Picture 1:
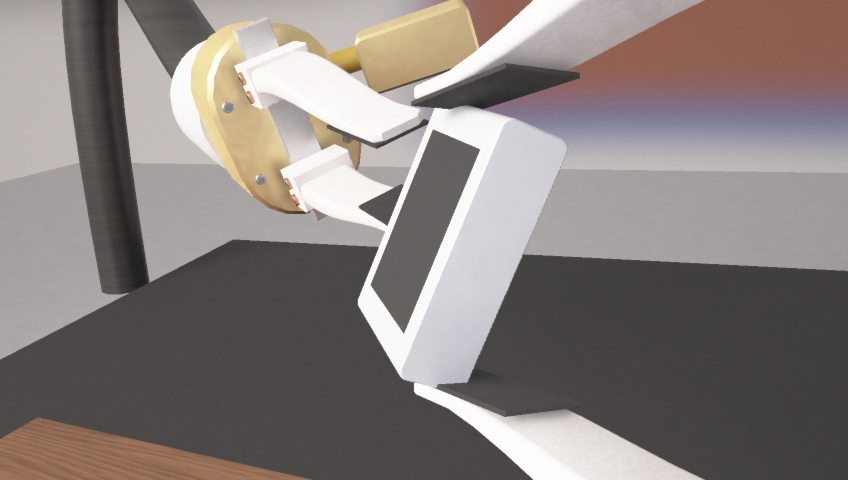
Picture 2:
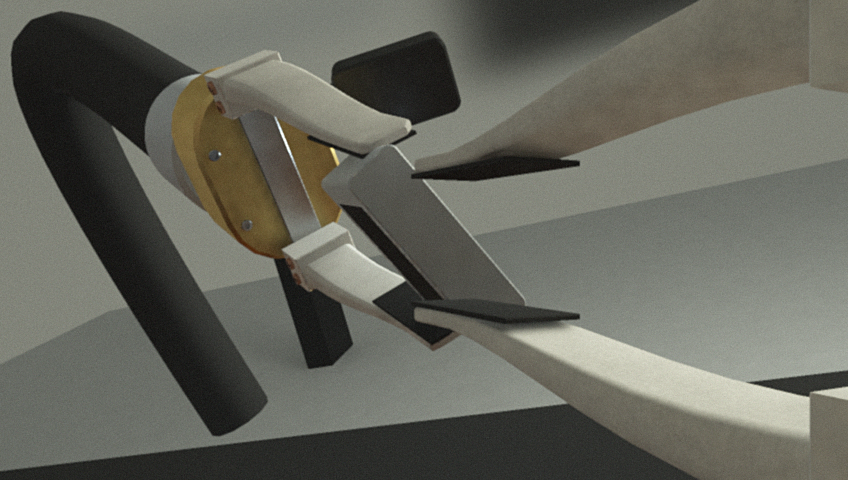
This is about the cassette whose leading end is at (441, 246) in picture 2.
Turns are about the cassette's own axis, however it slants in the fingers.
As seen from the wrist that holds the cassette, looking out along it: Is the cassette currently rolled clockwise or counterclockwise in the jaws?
clockwise
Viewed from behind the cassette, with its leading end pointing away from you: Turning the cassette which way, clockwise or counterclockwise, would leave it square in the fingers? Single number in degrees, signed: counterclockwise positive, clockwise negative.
18
